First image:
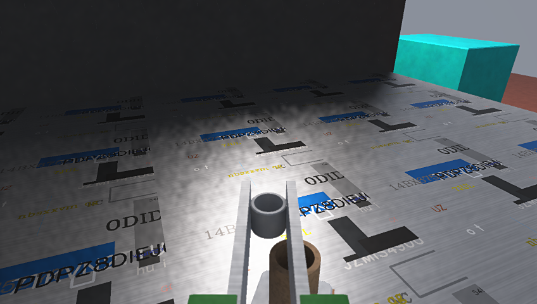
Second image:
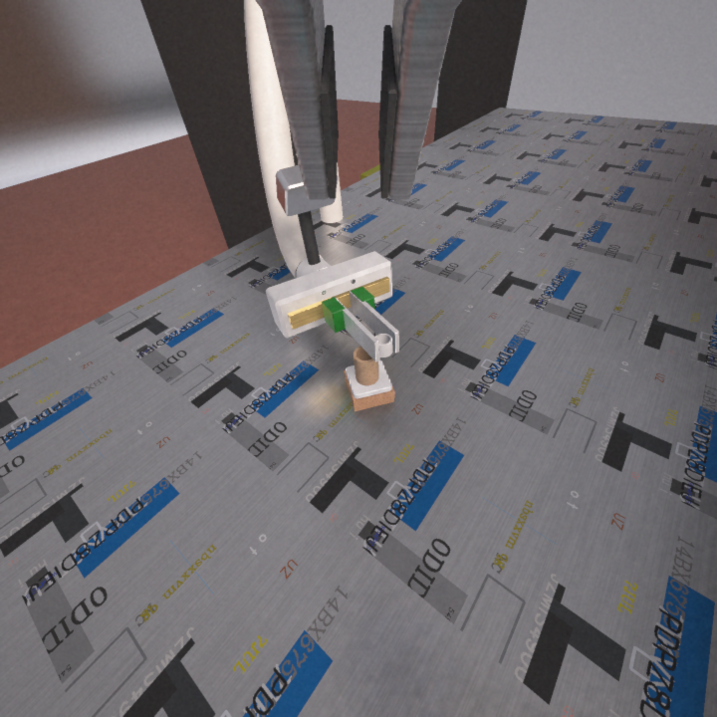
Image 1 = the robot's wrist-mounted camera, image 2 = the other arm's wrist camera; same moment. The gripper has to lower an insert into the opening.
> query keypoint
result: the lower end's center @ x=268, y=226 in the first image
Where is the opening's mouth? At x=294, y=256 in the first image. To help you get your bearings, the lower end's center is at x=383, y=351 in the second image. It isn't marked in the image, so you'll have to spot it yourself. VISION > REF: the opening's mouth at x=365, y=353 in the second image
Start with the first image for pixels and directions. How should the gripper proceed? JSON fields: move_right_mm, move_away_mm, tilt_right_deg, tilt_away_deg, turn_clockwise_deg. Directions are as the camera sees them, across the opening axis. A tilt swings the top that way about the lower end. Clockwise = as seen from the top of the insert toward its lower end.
{"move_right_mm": 12.6, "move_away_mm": -11.6, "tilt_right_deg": 0, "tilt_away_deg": 4, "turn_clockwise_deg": 0}
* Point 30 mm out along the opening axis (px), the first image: x=297, y=201
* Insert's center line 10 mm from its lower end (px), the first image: x=268, y=209
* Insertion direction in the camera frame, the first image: [0.00, 0.90, 0.44]
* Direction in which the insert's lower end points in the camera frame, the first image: [0.00, 0.87, 0.50]
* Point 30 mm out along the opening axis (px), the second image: x=364, y=329
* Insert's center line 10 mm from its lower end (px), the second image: x=383, y=342
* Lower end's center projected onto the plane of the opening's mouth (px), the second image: x=383, y=356
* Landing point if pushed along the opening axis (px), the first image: x=268, y=237
